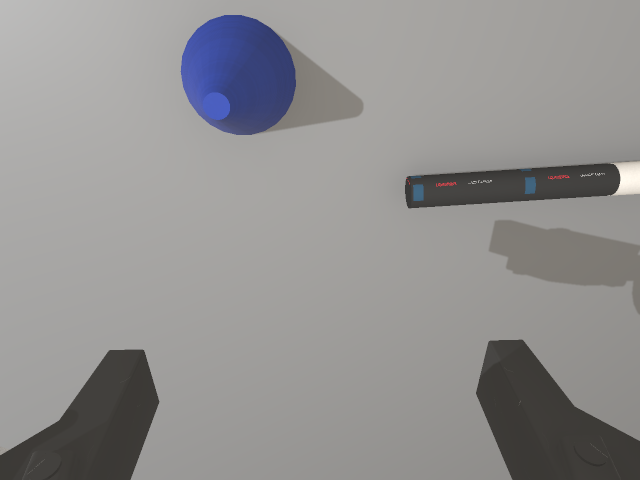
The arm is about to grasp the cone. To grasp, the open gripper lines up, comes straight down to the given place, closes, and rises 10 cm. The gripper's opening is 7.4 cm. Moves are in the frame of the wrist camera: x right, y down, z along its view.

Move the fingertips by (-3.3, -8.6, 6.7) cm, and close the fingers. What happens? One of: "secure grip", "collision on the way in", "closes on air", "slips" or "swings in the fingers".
secure grip

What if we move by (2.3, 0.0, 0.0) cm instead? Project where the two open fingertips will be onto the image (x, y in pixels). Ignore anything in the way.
(256, 377) and (584, 368)

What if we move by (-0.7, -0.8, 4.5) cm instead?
(185, 308) and (409, 303)

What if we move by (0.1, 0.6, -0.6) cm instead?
(146, 414) and (498, 404)

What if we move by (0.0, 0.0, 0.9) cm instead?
(166, 365) and (466, 357)
